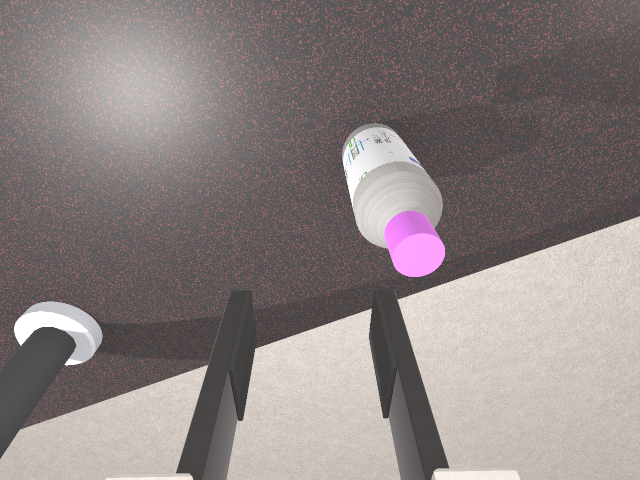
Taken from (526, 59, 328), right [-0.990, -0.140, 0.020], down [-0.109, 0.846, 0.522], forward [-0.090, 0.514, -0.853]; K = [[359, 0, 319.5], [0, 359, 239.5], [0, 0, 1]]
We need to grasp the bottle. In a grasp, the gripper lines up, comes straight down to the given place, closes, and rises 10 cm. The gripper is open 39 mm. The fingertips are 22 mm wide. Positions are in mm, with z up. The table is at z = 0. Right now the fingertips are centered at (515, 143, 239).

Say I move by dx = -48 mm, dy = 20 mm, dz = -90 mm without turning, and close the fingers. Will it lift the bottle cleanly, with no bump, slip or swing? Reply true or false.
false

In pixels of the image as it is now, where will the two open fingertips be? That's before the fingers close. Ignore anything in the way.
(355, 241) and (421, 240)
